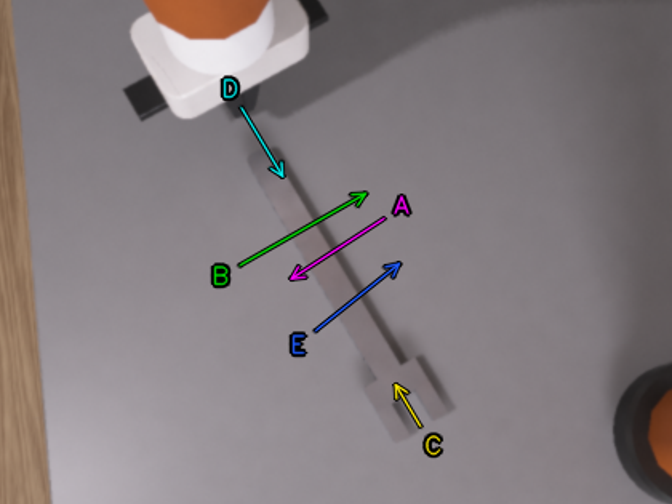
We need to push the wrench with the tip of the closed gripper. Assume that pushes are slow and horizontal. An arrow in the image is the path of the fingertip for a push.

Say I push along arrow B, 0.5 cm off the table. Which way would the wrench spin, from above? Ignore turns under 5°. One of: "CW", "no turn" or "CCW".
CW
